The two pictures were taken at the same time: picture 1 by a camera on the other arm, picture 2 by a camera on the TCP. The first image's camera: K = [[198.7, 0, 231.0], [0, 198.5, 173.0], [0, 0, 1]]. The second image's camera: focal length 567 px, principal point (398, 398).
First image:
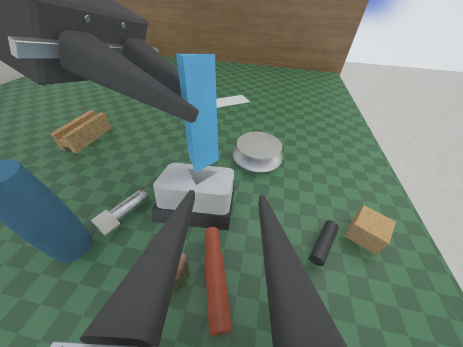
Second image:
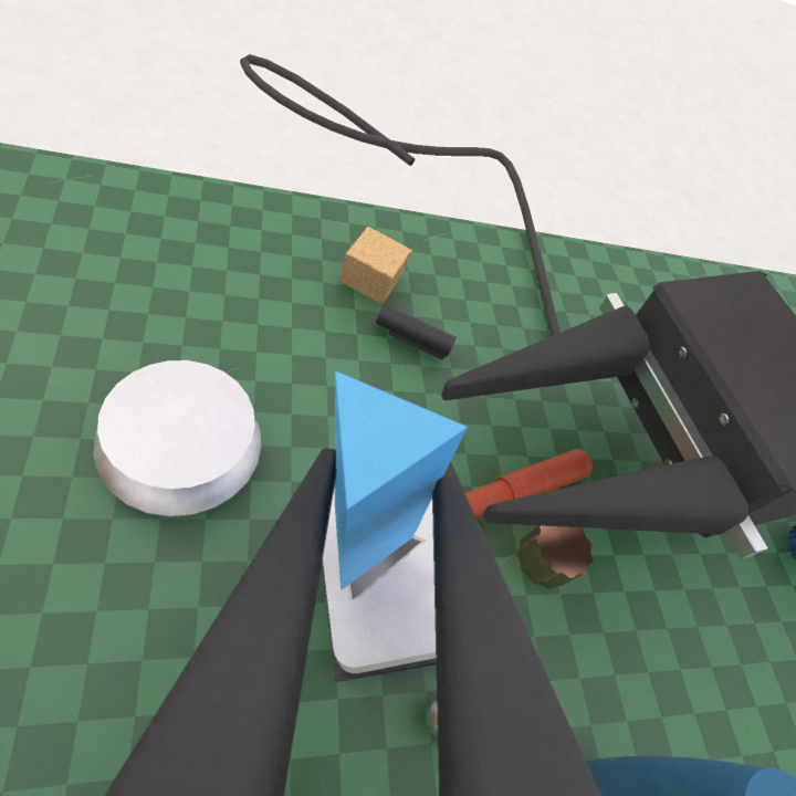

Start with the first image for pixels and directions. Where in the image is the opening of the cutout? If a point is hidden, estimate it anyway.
(200, 174)
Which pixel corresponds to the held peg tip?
(201, 163)
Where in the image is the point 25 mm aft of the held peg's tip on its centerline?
(199, 140)
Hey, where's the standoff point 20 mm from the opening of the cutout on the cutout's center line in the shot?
(200, 156)
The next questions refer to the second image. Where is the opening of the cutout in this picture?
(371, 549)
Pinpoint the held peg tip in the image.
(363, 542)
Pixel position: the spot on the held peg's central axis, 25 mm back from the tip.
(366, 523)
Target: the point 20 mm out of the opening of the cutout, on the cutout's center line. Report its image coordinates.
(372, 533)
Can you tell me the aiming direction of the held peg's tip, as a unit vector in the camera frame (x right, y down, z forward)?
[-0.10, 0.47, 0.88]
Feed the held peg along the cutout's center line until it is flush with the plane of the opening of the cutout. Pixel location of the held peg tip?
(363, 550)
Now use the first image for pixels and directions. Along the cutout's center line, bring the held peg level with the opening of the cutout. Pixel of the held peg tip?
(201, 172)
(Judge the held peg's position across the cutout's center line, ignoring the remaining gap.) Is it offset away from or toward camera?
Away
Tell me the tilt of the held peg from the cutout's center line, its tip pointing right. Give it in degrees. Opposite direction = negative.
3
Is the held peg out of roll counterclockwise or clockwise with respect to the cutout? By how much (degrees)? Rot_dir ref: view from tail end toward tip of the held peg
3° clockwise
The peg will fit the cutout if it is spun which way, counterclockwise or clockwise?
counterclockwise
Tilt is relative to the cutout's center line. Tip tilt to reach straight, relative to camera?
2° toward the camera.
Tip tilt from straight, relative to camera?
2° away from the camera.
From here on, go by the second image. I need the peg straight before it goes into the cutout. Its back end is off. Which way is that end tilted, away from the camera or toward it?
Toward the camera.
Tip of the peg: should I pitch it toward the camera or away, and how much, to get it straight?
Toward, 2°
